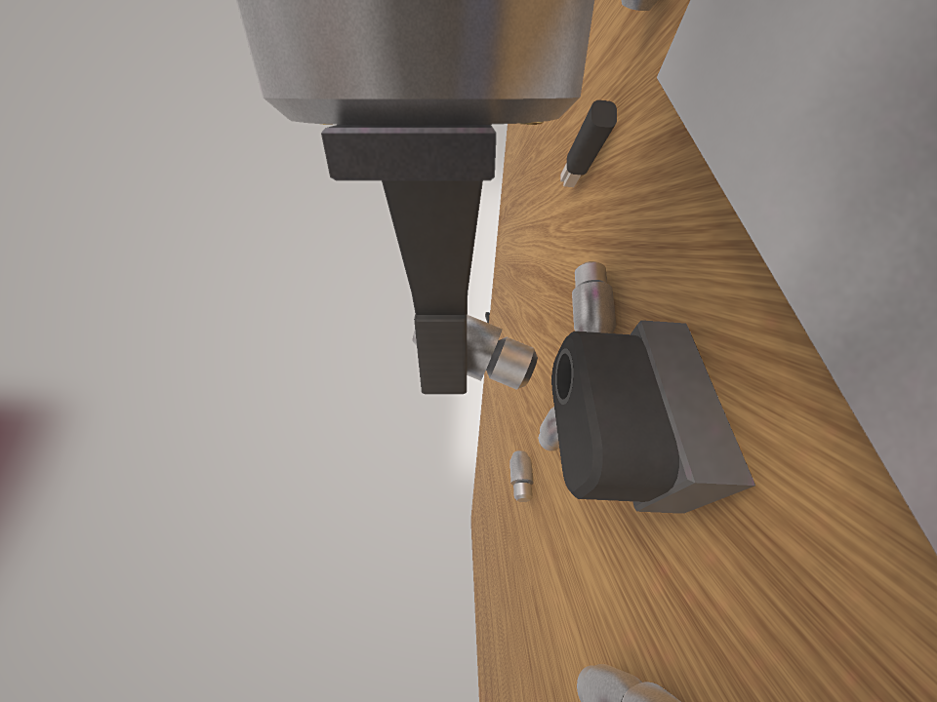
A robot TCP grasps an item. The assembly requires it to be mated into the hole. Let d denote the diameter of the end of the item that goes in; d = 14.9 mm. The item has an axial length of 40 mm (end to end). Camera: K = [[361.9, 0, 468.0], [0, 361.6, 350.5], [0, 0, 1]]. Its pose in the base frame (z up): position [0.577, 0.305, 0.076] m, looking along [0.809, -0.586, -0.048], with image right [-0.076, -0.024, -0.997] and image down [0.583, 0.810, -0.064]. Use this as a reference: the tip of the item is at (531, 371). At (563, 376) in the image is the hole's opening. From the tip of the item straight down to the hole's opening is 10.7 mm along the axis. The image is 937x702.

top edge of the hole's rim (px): (564, 353)
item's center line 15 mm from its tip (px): (489, 353)
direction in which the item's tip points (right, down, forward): [0.92, 0.38, -0.05]
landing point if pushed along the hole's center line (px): (563, 373)
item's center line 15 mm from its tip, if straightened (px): (485, 368)
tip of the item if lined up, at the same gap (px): (531, 374)

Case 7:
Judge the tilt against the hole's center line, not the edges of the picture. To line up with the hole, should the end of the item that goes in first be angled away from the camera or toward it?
away

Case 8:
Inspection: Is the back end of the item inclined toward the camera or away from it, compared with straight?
The back end is inclined 5° away from the camera.

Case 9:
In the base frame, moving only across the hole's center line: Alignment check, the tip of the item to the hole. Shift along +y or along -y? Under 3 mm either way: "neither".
neither

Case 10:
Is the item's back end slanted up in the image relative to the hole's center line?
yes

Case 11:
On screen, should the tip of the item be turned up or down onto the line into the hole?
up

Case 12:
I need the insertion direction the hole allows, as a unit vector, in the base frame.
[0.00, 0.00, -1.00]

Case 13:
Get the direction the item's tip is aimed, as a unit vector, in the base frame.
[0.11, 0.32, -0.94]

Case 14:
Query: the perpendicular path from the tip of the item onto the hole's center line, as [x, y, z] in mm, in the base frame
[0.0, 1.2, 0.0]
